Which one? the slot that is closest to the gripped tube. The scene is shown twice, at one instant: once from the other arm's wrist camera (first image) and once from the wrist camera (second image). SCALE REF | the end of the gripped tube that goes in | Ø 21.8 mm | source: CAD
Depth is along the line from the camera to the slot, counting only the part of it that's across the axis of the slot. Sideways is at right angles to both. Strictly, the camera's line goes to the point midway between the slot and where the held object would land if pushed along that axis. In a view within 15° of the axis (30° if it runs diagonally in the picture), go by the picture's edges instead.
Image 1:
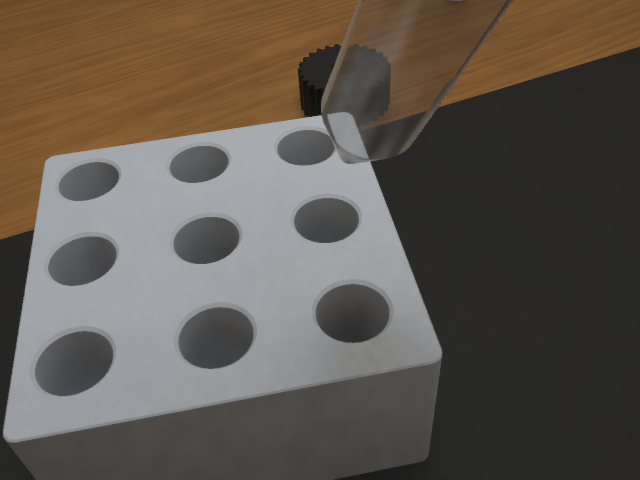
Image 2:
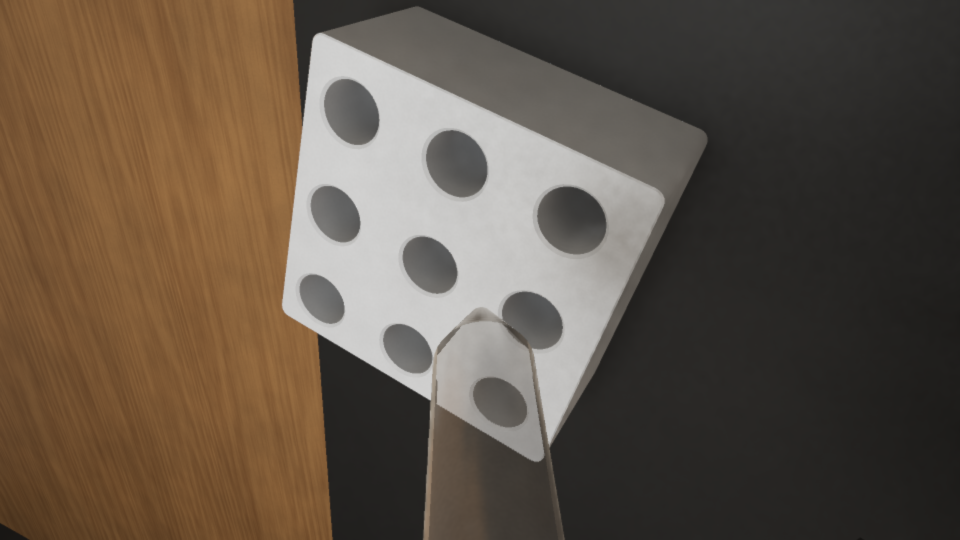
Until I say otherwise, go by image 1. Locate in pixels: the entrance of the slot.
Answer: [352, 310]

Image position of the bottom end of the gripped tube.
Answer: [349, 153]

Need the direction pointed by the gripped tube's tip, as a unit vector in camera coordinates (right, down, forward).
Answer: [-0.19, 0.32, 0.93]

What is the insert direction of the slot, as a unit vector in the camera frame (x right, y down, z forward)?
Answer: [0.05, 0.70, 0.71]

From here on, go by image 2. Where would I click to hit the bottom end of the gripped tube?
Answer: [481, 316]

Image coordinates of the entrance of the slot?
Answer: [569, 222]

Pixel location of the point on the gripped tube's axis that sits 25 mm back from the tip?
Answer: [484, 379]

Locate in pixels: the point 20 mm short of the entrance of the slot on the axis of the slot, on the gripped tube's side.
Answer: [544, 249]

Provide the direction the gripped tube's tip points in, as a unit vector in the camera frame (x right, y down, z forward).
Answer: [-0.03, -0.46, 0.89]

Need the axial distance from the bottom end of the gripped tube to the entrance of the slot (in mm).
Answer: 60

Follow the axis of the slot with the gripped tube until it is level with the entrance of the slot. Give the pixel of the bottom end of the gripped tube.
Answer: [570, 221]

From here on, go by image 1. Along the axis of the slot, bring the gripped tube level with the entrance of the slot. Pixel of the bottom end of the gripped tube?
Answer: [353, 309]

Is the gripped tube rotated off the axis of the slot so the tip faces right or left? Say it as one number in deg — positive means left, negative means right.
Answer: 14

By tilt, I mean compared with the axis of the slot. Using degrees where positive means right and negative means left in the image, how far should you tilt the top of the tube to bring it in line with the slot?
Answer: -14°

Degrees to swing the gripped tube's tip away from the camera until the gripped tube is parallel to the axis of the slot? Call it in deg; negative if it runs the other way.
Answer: -25

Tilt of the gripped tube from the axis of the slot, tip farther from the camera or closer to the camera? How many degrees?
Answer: 25° farther

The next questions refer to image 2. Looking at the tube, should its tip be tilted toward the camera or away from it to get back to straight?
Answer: toward

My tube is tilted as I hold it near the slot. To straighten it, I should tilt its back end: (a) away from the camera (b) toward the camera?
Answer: a

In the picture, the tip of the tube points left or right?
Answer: left

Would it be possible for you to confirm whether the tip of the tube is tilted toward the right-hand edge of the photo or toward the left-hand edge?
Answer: It is tilted toward the left-hand edge.
